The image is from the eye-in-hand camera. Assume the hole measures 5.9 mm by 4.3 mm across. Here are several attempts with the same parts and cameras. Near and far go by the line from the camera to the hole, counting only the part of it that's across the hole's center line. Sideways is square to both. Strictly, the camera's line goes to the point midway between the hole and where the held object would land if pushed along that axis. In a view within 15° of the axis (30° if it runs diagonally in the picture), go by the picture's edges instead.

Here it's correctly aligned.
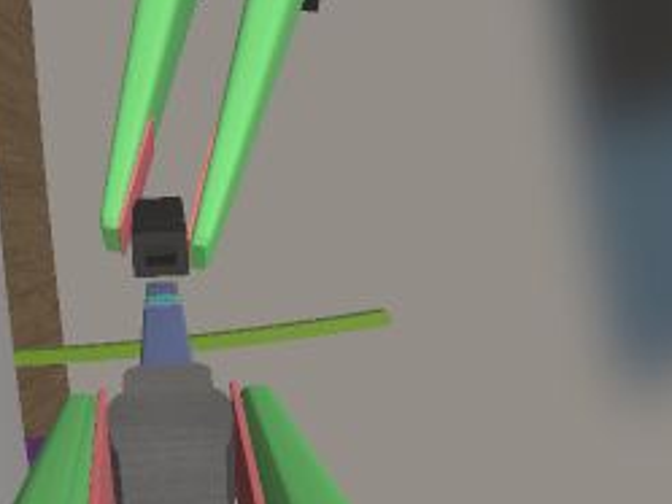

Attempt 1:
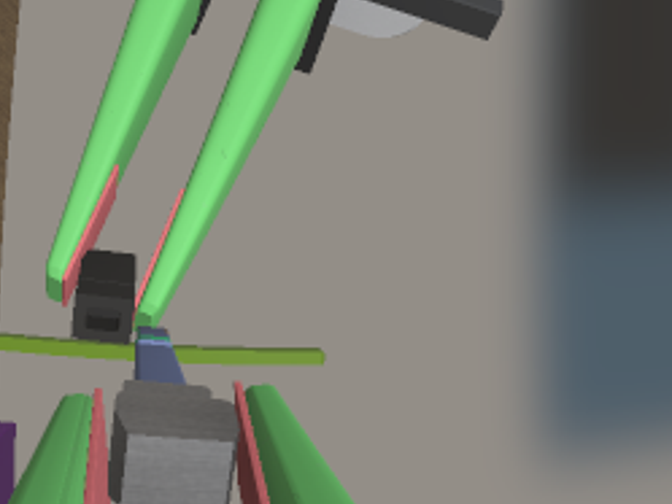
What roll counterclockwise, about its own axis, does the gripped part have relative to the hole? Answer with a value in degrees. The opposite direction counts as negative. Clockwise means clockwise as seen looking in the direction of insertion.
0
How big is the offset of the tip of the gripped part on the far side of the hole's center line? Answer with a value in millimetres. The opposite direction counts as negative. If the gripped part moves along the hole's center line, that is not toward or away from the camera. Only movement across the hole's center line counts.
0.7
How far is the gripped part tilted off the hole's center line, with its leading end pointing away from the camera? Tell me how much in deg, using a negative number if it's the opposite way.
10

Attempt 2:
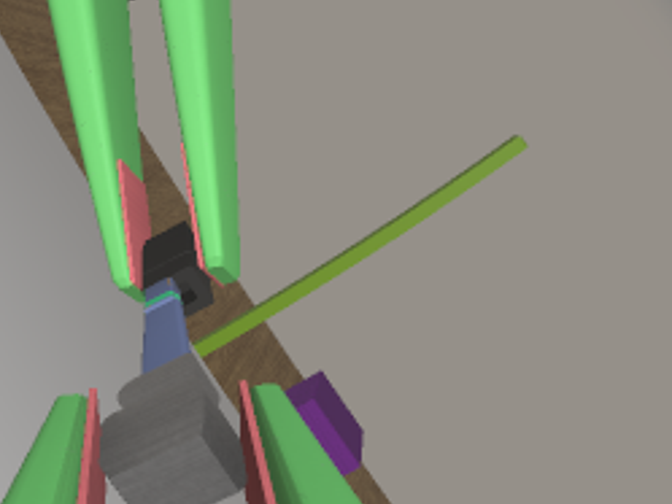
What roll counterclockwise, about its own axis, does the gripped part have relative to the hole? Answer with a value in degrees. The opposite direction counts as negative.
-1
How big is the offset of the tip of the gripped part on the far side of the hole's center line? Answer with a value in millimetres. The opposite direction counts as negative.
-5.9
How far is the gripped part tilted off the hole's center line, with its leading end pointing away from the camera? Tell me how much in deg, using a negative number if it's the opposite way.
2

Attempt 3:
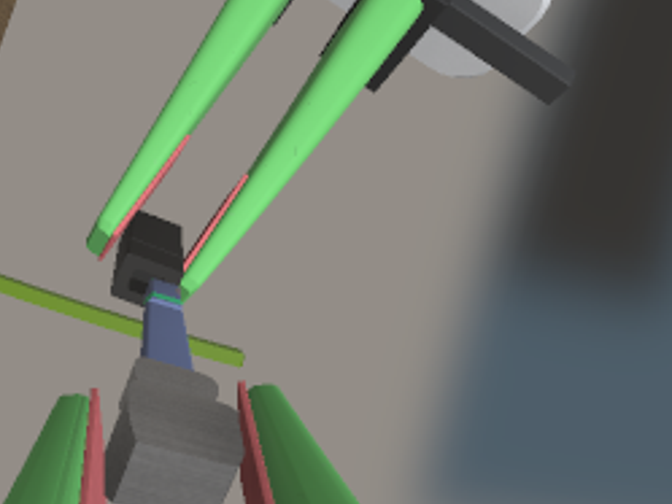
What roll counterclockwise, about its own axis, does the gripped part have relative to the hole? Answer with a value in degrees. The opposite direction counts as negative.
3
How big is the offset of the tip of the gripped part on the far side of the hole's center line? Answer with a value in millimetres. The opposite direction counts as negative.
-0.6
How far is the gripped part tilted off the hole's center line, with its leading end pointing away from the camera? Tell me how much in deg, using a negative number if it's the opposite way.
2

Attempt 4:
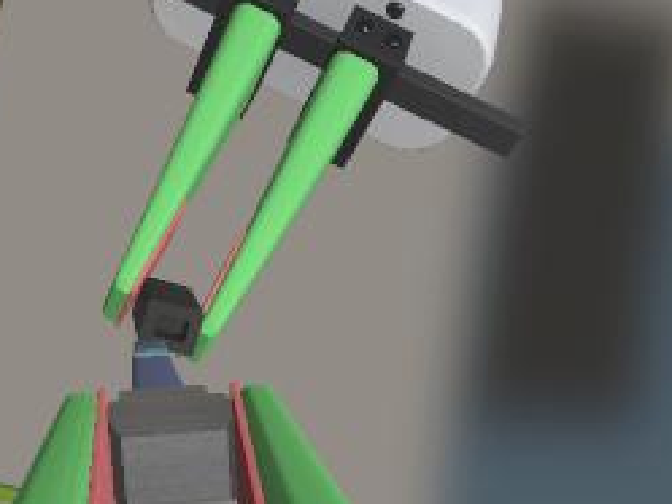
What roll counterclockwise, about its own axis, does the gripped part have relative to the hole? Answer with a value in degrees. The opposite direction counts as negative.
19
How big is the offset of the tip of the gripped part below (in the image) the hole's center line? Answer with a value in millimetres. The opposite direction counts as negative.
1.2
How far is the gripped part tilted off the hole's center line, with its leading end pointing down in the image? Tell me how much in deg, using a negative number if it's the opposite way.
2

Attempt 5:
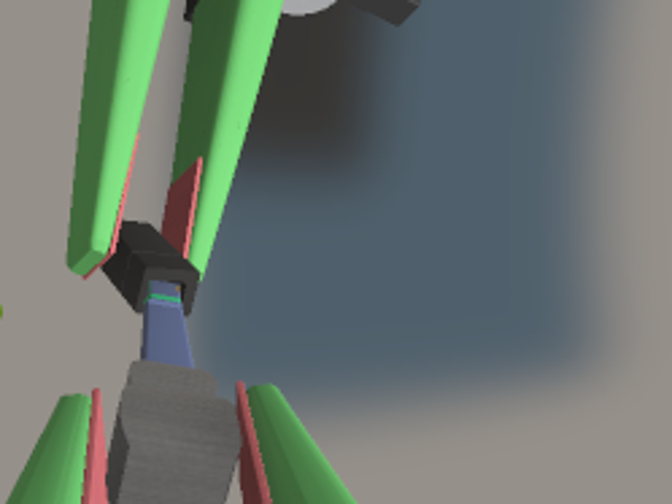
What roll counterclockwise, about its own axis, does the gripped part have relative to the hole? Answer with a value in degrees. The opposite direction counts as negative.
2
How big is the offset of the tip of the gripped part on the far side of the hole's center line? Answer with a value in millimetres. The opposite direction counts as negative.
-2.2
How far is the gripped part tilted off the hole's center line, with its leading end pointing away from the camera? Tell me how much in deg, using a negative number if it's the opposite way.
16

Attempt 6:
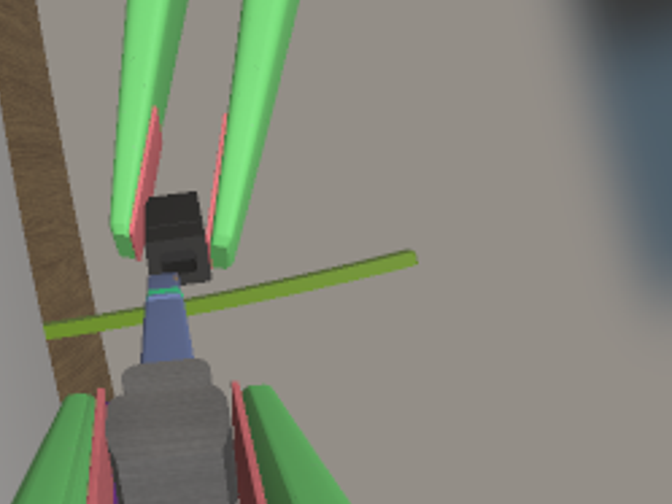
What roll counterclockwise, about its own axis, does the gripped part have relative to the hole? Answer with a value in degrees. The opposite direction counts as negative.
-1
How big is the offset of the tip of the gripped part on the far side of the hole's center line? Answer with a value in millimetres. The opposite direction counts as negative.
2.3
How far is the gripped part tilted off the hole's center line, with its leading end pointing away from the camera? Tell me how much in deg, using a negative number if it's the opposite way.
1

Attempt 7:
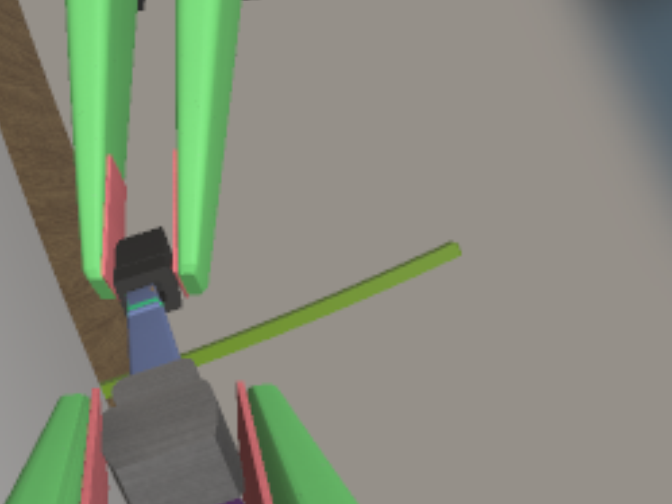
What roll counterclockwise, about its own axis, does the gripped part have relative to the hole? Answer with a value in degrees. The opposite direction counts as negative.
1
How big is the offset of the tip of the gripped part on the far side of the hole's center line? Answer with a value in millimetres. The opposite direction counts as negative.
-4.1
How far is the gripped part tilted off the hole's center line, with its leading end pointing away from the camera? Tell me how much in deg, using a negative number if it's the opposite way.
1
